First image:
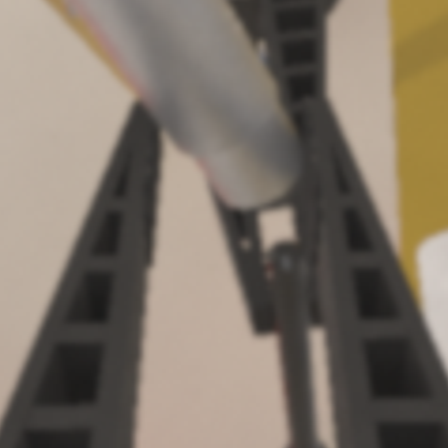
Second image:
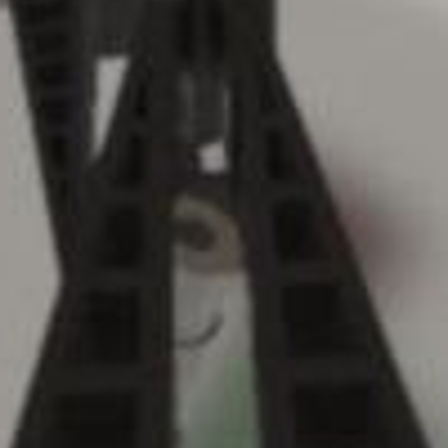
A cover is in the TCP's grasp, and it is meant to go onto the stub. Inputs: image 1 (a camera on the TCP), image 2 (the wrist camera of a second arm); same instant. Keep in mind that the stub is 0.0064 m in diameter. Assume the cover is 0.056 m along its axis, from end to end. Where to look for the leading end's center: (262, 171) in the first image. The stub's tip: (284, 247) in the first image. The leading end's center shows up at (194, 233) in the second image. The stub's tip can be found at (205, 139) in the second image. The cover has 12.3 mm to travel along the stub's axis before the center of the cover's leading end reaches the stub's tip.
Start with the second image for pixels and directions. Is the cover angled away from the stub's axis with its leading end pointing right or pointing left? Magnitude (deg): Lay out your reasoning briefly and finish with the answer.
Leading end at (194, 233)
10 mm back along its center line: (172, 283)
If it were straight, that would be at (196, 284)
The difference has a component of 24.3 px left
At about 6.83 px/mm, that's 24.3 / 6.83 = 3.6 mm
Its rear end leans asin(3.6 / 10) = 21° that way, so its leading end points right
Answer: Right, 21°
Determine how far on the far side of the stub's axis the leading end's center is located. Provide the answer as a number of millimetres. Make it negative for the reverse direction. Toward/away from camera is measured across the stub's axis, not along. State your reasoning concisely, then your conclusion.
Leading end at (194, 233), stub at (205, 139)
Gap along the axis ≈ 12.3 mm
Pushed straight on, it lands at (191, 165)
Its miss has a component of 26.0 px toward the camera
Scale that way ≈ 4.6 px/mm
Offset = 26.0 / 4.6 = 5.7 mm
Answer: -5.7
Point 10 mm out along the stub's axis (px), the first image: (280, 204)
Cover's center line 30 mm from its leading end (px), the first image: (169, 30)
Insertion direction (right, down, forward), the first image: [0.09, 0.78, 0.62]
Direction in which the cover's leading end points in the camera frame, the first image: [0.44, 0.70, 0.56]
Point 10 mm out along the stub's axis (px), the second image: (207, 193)
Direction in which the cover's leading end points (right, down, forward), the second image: [0.33, -0.83, -0.44]
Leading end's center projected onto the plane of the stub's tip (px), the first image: (268, 224)
